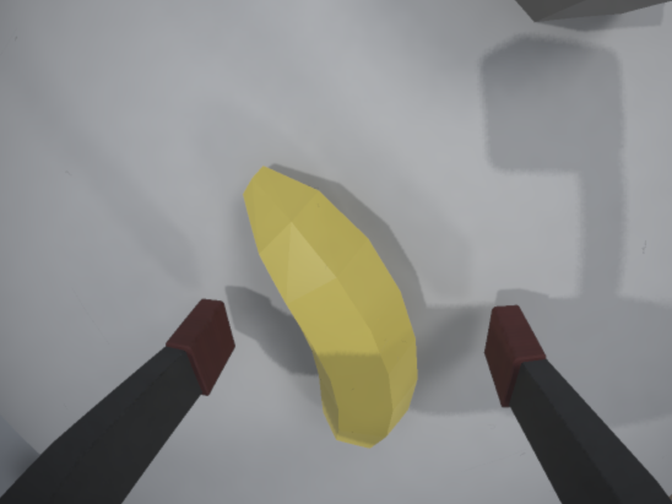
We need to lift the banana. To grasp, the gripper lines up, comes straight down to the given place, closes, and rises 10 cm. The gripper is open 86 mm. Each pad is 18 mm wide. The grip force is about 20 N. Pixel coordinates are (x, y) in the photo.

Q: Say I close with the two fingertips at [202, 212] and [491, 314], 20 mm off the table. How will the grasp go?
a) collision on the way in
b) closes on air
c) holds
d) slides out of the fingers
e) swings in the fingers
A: d
